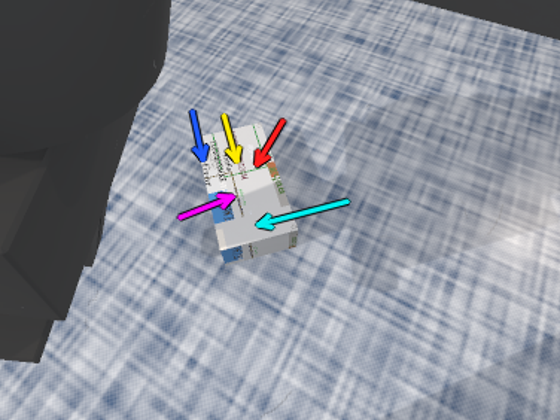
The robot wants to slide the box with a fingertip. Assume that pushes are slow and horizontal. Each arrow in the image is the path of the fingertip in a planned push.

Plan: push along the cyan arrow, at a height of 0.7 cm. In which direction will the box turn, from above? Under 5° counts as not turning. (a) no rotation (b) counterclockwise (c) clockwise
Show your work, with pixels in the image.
The push goes from [347, 201] to [258, 224].
In the image, it goes mostly left.
The center of mass is at [244, 189]. Projected to the push's height, it's at [244, 194].
The push's line passes below the center of mass.
Pushing left, below the center of mass, turns it clockwise.
Answer: c
